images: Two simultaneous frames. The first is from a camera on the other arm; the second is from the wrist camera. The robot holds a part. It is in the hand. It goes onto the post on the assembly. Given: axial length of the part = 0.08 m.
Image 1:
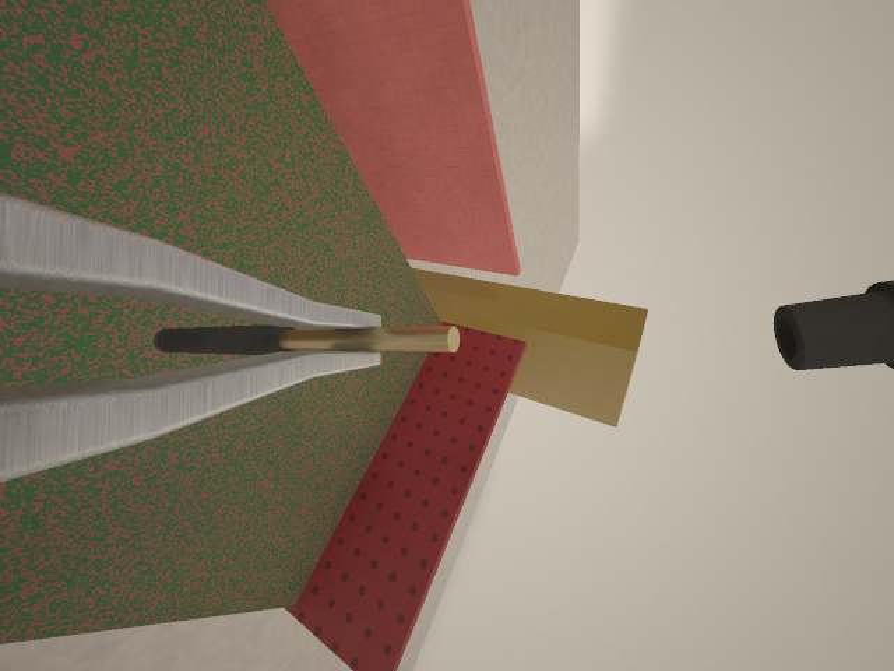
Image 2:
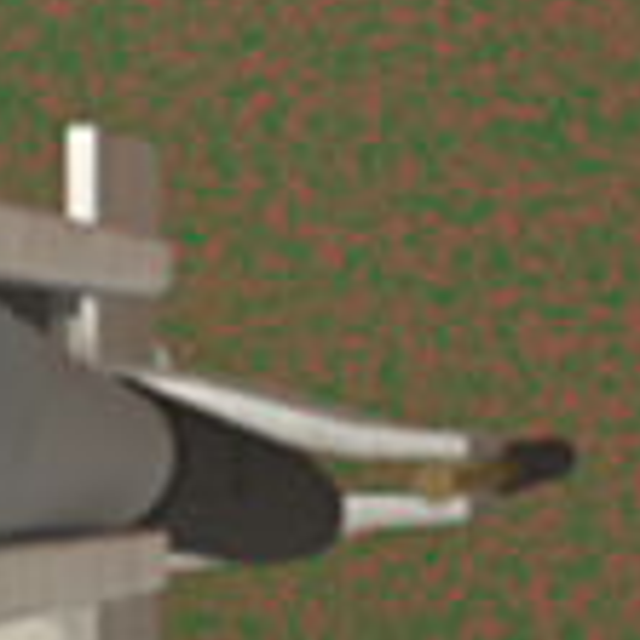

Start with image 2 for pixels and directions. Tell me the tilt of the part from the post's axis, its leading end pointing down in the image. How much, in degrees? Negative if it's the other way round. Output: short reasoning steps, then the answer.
Leading end at [300, 512]
50 mm back along its center line: [123, 462]
If it were straight, that would be at [112, 553]
The difference has a component of 90.3 px up in the image
At about 12.27 px/mm, that's 90.3 / 12.27 = 7.4 mm
Its tail end leans asin(7.4 / 50) = 9° that way, so its leading end points down in the image
Answer: 9
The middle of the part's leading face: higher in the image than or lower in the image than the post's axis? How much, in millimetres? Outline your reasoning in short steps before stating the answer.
Leading end at [300, 512], post at [434, 484]
Gap along the axis ≈ 63.7 mm
Pushed straight on, it lands at [423, 485]
Its miss has a component of 0.5 px down in the image
Scale that way ≈ 6.33 px/mm
Offset = 0.5 / 6.33 = 0.1 mm
Answer: 0.1 mm lower
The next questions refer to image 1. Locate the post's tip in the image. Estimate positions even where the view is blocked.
[453, 339]
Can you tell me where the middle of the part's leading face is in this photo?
[786, 338]
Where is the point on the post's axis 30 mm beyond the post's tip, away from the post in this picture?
[576, 338]
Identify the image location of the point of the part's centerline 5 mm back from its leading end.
[826, 333]
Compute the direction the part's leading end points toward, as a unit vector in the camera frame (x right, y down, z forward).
[-0.88, 0.16, 0.45]
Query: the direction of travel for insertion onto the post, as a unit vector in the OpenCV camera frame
[-0.88, 0.02, 0.47]
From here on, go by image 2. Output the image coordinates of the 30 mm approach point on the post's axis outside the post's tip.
[387, 495]
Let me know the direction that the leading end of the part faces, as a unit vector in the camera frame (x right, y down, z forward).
[0.19, 0.16, 0.97]
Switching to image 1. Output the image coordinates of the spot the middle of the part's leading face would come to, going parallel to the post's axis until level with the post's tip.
[450, 339]
